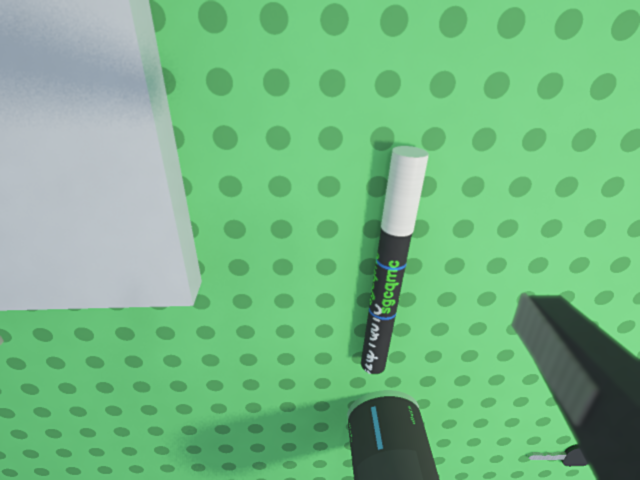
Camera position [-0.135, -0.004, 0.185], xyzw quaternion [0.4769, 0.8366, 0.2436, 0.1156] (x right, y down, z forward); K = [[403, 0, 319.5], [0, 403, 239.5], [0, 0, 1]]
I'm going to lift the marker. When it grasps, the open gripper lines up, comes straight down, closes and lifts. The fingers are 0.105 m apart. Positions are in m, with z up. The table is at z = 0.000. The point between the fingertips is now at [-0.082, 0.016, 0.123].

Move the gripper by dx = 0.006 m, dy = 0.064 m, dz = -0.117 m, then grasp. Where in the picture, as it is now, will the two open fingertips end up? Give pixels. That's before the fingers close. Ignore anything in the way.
[284, 216] and [491, 211]

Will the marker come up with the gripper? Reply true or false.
true
